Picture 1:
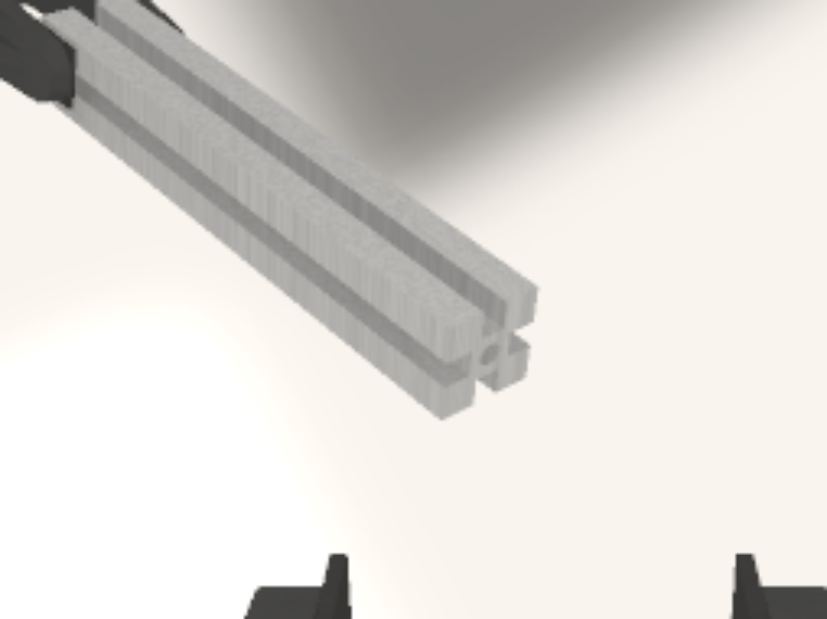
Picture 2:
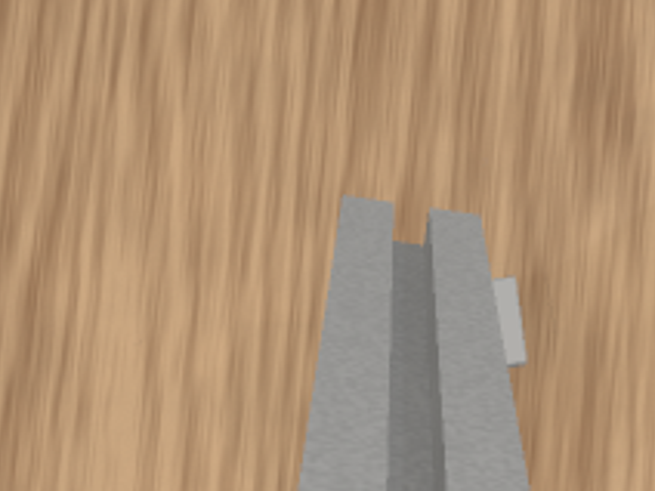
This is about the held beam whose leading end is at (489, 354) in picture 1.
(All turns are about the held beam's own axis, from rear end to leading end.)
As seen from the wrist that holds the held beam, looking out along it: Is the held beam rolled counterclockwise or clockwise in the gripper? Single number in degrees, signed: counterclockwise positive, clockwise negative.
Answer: -8
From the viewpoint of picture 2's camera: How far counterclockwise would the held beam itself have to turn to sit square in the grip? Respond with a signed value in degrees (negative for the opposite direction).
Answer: 8
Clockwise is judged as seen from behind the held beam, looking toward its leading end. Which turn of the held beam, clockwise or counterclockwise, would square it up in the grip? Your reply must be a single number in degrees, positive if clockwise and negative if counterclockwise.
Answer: -8
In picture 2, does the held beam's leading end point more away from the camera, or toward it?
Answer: away
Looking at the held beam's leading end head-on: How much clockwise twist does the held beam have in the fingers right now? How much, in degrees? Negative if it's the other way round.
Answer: -8
